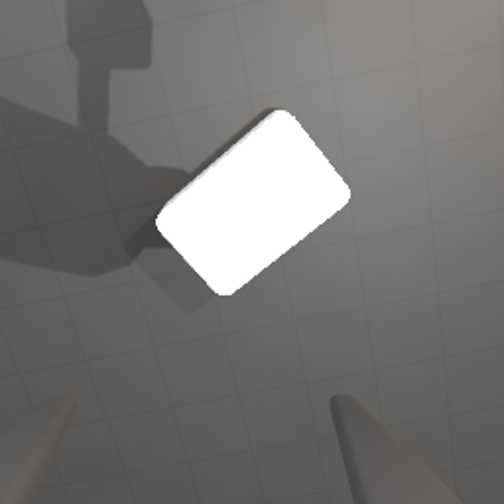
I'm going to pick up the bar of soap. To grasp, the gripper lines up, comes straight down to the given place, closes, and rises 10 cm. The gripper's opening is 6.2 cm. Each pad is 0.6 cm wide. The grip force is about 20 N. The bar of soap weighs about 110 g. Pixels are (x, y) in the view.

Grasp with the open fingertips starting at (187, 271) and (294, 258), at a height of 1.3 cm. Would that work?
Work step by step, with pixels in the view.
Way in: clear.
The fingers overlap it by 1.4 cm from their tips.
They meet a corner or a slope.
That's too steep for friction to hold.
Answer: No
